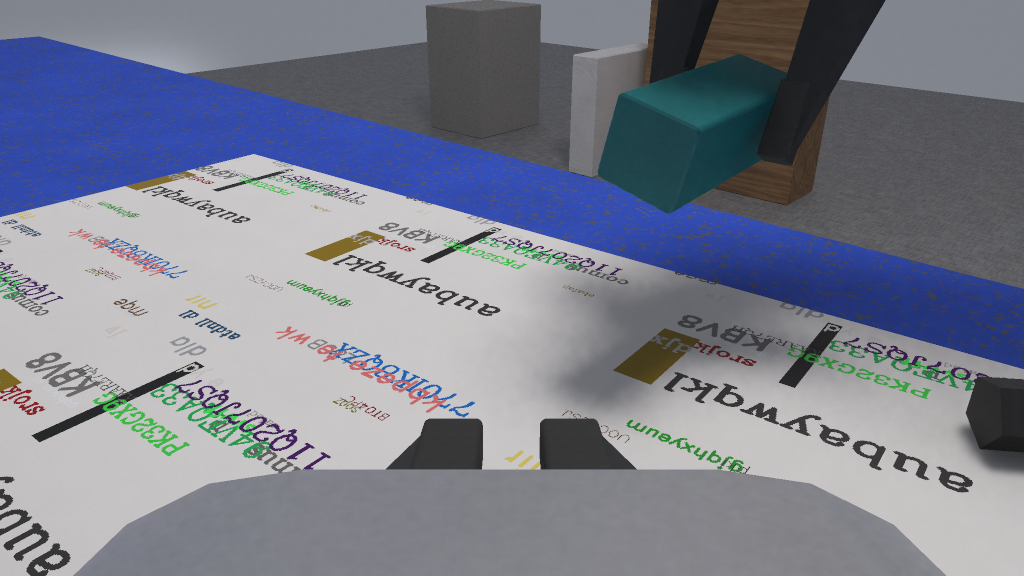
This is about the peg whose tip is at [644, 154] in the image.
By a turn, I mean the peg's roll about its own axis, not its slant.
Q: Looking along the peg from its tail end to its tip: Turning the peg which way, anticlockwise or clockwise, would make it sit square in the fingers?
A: clockwise

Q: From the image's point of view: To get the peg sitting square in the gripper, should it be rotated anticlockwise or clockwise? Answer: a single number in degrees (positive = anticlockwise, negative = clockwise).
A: 15
